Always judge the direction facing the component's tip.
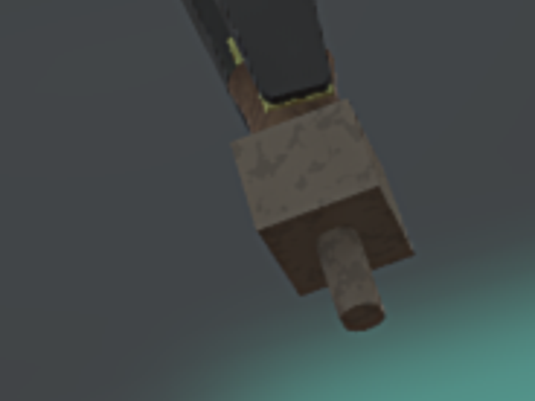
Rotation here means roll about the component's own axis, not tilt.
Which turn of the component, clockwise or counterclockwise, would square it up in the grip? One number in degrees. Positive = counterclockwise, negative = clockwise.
-13
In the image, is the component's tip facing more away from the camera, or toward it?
Toward
